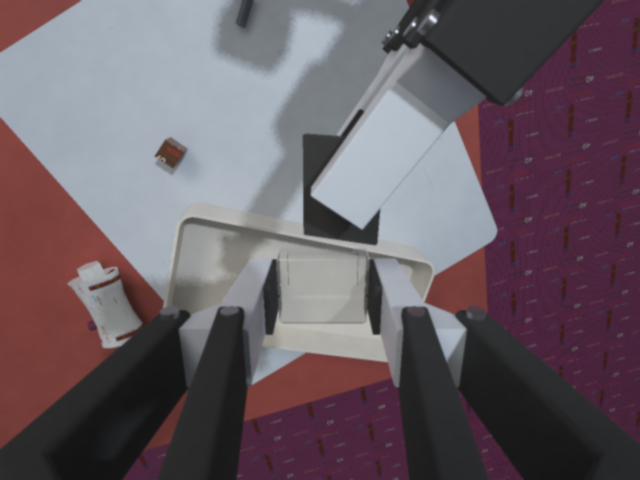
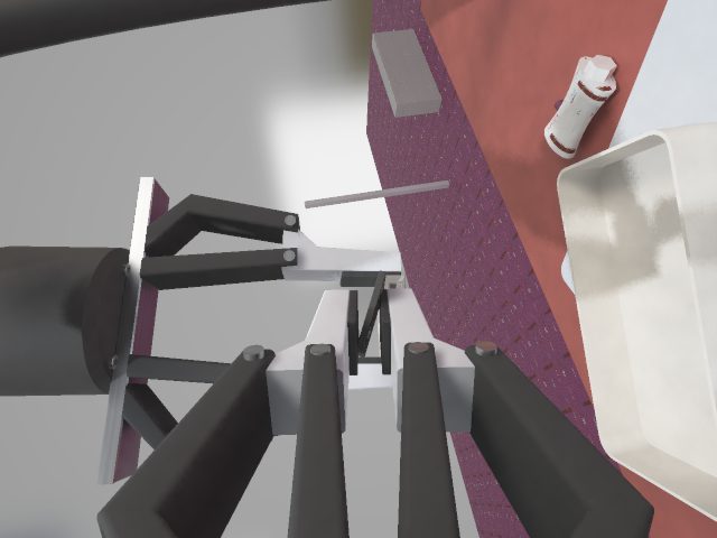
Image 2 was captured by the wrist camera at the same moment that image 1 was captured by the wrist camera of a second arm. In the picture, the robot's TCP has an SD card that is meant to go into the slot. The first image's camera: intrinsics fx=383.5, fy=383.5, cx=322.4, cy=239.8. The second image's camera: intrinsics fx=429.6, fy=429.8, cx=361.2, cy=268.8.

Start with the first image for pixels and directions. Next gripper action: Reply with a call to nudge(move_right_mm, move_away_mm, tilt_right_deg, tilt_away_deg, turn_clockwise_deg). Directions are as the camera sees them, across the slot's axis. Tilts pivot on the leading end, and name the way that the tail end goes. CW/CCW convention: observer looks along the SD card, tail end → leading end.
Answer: nudge(-5.6, 9.2, -1, 2, -18)
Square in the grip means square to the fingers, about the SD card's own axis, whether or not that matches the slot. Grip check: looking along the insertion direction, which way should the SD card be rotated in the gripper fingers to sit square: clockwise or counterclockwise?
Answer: Counterclockwise
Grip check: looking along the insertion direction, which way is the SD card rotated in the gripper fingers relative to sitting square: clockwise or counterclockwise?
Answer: Clockwise
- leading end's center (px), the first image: [339, 239]
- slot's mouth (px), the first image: [322, 253]
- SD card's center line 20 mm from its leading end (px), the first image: [342, 177]
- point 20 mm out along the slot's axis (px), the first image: [322, 198]
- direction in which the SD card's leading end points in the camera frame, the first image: [-0.02, 0.91, 0.42]
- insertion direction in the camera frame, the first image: [0.00, 0.92, 0.39]
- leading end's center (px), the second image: [371, 324]
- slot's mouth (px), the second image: [394, 314]
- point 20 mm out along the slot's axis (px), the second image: [399, 303]
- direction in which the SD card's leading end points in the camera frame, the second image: [0.02, 0.26, 0.96]
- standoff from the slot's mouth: 9.4 mm
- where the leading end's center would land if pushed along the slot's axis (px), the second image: [370, 328]
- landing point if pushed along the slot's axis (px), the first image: [339, 265]
